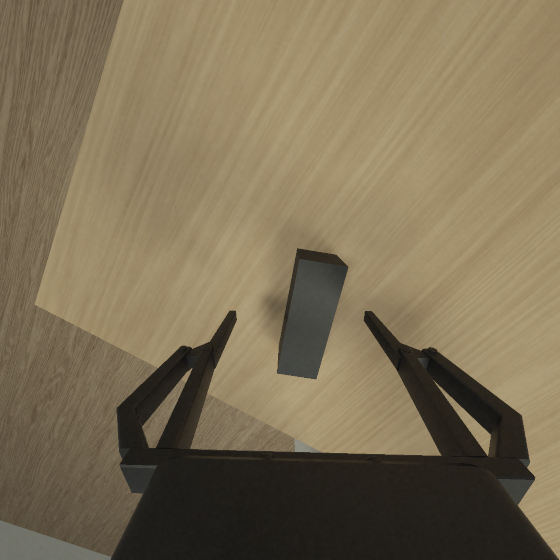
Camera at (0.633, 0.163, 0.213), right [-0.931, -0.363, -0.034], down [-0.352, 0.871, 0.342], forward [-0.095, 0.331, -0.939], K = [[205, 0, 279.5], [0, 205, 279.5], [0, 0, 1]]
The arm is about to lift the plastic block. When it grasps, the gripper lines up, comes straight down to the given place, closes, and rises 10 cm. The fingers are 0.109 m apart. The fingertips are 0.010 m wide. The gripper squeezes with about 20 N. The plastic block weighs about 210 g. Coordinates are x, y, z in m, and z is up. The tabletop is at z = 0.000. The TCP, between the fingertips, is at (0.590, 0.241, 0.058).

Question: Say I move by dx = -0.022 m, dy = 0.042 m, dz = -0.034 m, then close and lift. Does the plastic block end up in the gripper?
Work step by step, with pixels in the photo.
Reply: Open fingertips: (251, 337) and (351, 338)
Their height above the table: 0.024 m
Way in: clear.
The fingers overlap it by 0.022 m from their tips.
Width at the pads: 0.042 m
Once gripped, the pads press on it about 5° from head-on.
Weight: about 210 g
Center of mass: (306, 314), 0.029 m horizontally from the middle of where it's gripped
The pads can hold that.
Answer: Yes
